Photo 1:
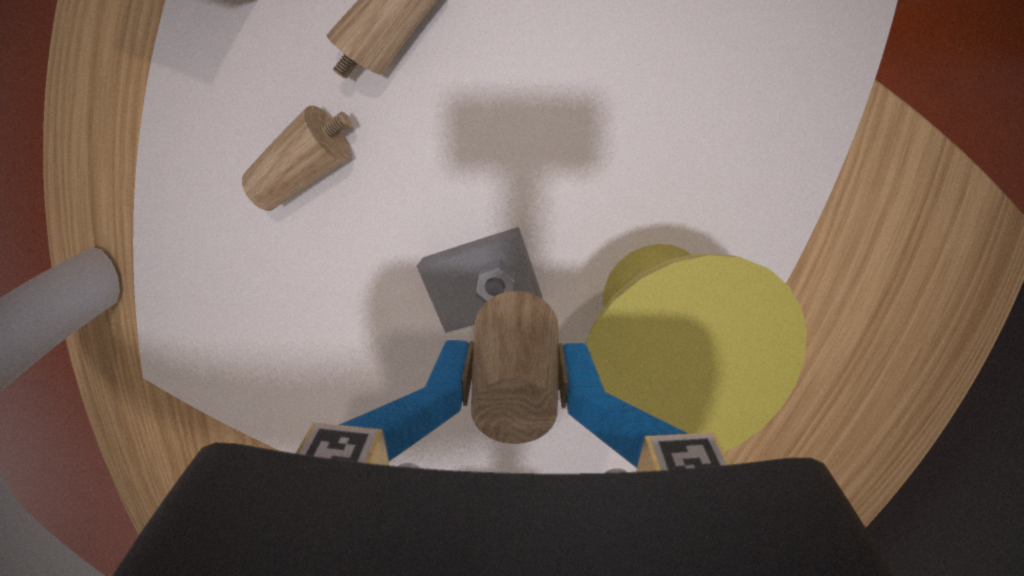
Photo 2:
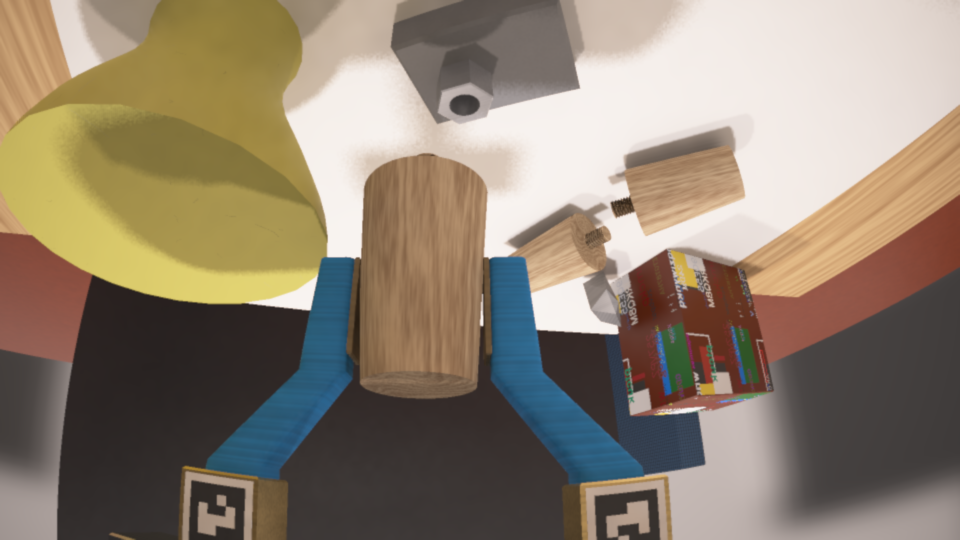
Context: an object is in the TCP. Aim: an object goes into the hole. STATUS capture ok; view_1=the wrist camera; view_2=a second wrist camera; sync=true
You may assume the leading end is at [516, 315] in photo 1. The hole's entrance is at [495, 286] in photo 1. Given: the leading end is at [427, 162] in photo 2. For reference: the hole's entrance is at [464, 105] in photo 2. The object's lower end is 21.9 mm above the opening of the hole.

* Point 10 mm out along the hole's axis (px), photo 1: [492, 296]
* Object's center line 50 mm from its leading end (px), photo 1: [514, 400]
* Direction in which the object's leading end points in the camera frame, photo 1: [0.02, -0.41, 0.91]
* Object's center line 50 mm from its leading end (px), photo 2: [419, 359]
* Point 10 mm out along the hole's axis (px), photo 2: [465, 131]
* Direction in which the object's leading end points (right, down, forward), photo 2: [-0.02, -0.88, 0.47]
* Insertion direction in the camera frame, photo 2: [-0.06, -0.89, 0.45]
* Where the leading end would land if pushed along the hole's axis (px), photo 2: [428, 101]
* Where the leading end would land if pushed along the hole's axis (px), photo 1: [519, 292]
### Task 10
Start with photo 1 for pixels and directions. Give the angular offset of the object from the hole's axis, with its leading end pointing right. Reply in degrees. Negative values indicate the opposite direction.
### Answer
-2
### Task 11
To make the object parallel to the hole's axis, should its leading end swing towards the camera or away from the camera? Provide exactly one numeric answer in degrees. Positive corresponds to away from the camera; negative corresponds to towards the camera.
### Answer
1
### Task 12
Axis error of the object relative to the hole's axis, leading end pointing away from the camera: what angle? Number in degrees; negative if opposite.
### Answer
-1
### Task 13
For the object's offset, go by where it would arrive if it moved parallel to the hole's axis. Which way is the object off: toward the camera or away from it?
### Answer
Away from the camera, 0.6 mm.
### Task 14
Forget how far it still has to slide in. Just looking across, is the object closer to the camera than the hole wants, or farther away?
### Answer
farther away
